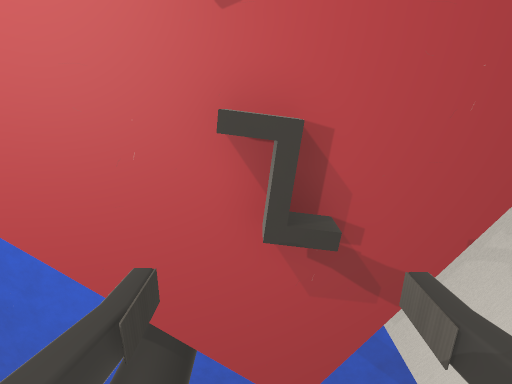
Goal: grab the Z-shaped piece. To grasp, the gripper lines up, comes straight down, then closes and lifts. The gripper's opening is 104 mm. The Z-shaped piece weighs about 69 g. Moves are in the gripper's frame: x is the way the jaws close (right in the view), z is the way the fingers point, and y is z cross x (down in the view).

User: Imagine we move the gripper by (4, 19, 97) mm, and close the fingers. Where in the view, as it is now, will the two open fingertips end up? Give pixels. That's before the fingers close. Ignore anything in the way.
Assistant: (208, 230) and (342, 232)

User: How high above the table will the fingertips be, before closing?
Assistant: 12 mm

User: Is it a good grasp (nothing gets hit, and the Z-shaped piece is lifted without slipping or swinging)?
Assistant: Yes
